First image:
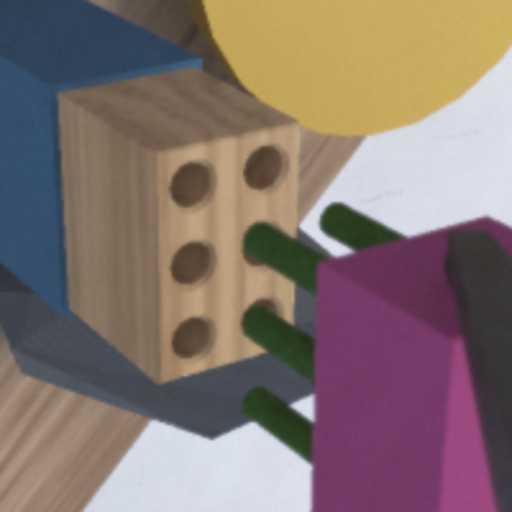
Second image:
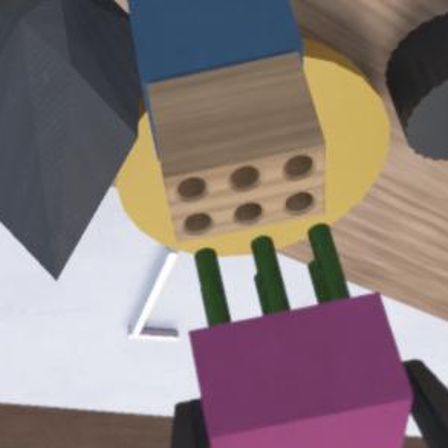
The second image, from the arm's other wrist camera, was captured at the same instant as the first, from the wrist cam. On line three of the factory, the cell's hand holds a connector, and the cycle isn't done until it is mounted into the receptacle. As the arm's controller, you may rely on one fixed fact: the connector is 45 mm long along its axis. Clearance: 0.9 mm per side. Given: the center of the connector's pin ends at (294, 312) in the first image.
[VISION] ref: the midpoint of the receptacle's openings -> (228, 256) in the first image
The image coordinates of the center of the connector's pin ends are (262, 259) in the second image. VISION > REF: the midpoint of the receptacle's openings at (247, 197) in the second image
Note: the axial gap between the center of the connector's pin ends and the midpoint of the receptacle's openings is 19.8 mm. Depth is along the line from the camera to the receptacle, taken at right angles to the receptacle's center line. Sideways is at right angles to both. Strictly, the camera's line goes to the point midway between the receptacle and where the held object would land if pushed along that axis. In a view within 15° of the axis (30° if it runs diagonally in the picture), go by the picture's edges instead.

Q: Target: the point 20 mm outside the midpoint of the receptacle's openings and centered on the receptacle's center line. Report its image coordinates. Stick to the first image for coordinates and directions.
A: (307, 309)
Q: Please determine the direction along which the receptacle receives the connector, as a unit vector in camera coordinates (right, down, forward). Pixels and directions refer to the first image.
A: [-0.50, -0.44, 0.74]
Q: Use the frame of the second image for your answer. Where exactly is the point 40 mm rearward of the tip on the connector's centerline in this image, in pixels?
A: (304, 423)
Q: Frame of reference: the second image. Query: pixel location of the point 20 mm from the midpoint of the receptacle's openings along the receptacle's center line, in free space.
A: (263, 266)
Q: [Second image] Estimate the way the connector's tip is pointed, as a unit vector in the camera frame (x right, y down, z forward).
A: [-0.13, -0.86, 0.49]
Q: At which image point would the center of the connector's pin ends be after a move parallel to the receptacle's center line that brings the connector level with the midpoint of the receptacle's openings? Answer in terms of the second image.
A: (246, 191)
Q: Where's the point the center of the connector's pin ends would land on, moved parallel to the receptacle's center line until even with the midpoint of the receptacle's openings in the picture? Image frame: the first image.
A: (217, 258)
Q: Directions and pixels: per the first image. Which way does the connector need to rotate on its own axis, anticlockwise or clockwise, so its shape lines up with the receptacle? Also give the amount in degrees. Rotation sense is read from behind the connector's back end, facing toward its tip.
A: 0 degrees
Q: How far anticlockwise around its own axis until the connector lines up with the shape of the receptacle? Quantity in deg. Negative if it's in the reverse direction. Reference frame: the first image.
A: 0
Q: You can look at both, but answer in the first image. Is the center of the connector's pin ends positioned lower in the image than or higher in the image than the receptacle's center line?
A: Lower
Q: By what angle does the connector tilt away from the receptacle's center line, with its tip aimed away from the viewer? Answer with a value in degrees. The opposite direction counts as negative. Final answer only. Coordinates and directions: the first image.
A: 0
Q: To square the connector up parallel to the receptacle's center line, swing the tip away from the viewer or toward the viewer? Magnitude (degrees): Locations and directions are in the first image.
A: 0 degrees
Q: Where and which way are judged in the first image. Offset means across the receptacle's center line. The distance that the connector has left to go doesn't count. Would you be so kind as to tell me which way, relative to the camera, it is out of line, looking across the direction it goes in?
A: Toward the camera
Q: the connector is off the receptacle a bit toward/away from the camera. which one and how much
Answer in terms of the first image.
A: toward, 1.5 mm
